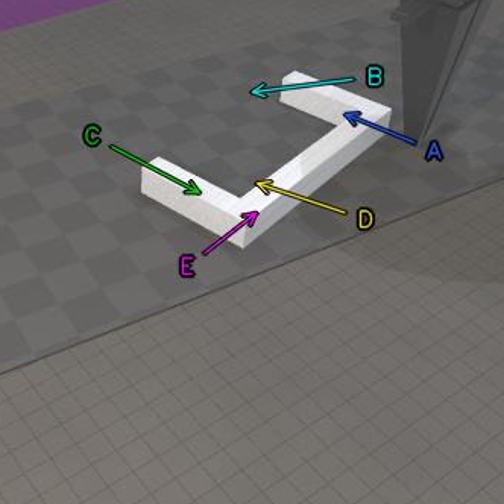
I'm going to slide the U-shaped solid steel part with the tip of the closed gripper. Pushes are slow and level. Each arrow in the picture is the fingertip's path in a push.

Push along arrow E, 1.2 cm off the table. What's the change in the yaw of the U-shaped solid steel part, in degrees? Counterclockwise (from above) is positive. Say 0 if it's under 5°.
0
